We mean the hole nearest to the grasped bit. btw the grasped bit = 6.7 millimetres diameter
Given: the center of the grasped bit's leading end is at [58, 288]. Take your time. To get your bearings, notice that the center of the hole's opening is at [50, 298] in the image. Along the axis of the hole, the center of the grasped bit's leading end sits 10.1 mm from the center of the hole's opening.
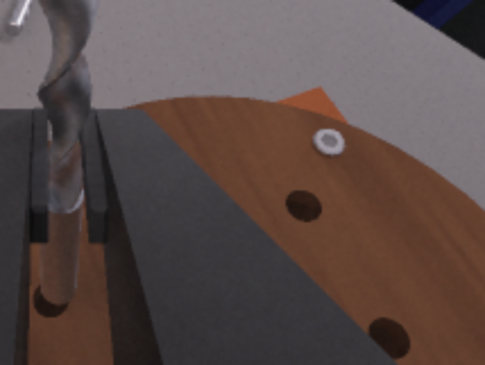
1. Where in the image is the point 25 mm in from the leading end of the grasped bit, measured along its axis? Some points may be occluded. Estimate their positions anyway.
[60, 221]
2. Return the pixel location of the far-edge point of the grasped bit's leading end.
[55, 274]
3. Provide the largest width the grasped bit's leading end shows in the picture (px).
29
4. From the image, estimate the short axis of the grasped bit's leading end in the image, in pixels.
28
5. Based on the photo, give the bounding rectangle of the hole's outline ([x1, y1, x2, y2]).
[32, 280, 69, 317]
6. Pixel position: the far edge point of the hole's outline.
[47, 281]
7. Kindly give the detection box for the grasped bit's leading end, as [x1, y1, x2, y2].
[44, 274, 72, 302]
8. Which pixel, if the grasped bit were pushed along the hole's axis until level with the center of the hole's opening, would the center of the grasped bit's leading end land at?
[61, 305]
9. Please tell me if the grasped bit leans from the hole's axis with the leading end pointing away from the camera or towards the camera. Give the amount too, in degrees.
3° towards
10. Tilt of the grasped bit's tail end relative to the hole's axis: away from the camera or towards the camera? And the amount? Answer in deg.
3° away
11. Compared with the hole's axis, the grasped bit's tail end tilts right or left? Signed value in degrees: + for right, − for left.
5
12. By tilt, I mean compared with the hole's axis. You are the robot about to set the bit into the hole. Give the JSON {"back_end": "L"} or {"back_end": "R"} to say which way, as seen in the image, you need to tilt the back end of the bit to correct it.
{"back_end": "L"}
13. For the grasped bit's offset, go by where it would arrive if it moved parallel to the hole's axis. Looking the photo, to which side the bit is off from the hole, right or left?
Right
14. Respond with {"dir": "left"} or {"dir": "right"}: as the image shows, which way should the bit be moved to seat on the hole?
{"dir": "left"}
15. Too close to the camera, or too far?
Too close.
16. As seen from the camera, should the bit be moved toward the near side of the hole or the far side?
far
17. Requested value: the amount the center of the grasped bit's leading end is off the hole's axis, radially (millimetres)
2.5
